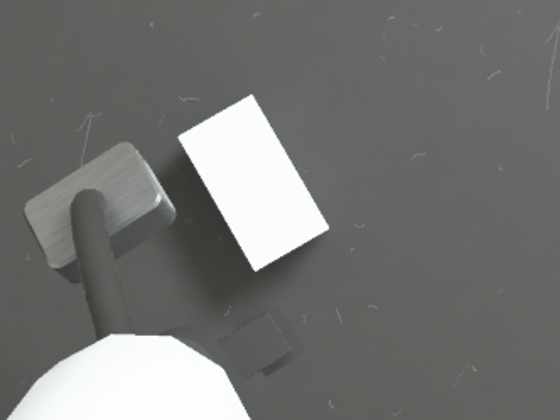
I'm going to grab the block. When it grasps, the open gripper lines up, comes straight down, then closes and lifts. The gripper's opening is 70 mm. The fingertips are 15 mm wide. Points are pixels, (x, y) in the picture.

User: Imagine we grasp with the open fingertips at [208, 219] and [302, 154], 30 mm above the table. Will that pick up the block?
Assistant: Yes.
